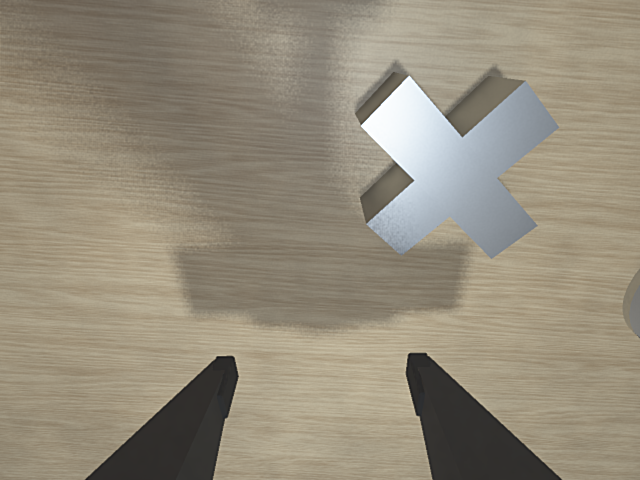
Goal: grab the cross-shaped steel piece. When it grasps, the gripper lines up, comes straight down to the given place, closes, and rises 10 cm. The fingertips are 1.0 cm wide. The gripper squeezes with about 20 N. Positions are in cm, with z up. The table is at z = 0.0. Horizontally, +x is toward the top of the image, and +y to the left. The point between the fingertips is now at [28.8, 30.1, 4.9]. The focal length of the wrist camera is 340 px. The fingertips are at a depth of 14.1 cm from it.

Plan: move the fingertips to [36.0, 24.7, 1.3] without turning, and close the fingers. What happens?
It's held firmly, and lifts cleanly.

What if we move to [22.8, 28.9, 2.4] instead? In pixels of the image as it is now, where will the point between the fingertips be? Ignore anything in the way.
[342, 403]

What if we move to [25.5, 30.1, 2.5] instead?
[321, 372]

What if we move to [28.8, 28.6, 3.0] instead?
[355, 332]

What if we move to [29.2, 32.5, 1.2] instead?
[274, 299]

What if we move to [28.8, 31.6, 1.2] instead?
[292, 305]
